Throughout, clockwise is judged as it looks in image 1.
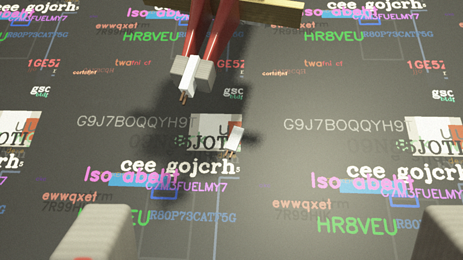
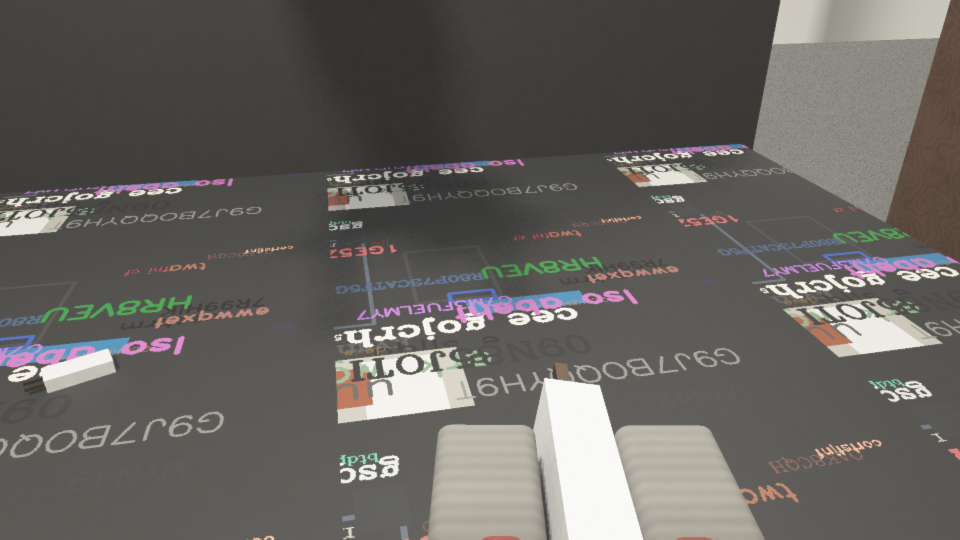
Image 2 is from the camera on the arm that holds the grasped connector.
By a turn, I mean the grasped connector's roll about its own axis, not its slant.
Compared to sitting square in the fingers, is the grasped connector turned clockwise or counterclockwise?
counterclockwise
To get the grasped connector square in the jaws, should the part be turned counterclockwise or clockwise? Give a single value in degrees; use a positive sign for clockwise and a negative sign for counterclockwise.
8
